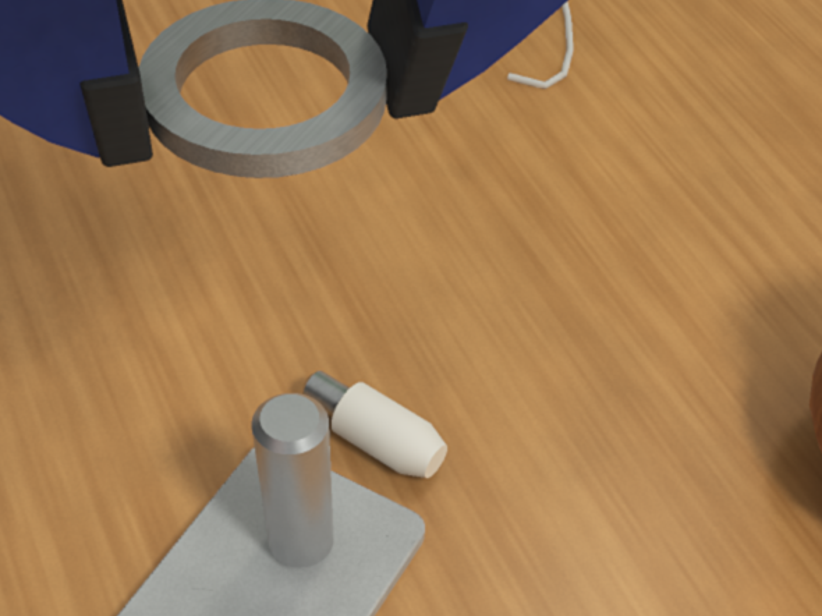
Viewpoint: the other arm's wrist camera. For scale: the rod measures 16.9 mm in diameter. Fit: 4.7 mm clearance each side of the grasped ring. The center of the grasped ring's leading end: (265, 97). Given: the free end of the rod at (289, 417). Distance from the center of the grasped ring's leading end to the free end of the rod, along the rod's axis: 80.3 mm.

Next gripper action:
It's lined up and straight, so guide it straight on.
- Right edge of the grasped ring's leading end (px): (385, 89)
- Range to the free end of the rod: 23.6 cm
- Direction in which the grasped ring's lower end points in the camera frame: [-0.03, 0.53, 0.85]
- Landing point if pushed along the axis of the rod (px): (293, 416)
